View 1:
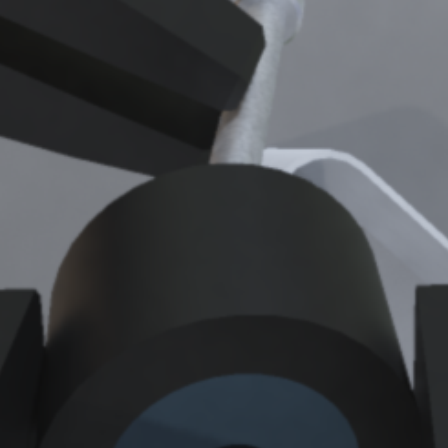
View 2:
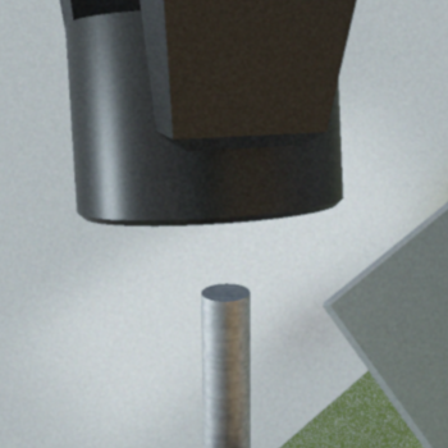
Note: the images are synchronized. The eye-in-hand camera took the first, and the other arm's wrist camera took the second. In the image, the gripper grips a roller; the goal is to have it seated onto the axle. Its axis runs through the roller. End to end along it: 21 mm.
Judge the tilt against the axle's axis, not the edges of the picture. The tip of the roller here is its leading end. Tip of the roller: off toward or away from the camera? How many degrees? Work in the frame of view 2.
Toward, 10.4°
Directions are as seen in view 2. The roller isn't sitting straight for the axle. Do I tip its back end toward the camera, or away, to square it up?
Toward
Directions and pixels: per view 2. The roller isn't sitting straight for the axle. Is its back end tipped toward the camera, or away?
Away
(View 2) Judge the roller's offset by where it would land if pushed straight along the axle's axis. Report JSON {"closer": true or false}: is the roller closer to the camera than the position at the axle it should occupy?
{"closer": false}
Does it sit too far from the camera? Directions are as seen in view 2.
Yes.
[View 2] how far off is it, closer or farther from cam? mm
farther, 0.8 mm
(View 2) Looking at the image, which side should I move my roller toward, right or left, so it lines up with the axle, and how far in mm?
Right, 1.4 mm
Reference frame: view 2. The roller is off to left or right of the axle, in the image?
Left
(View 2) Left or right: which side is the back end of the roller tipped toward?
Left
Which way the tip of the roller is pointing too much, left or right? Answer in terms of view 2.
It points too much to the right.
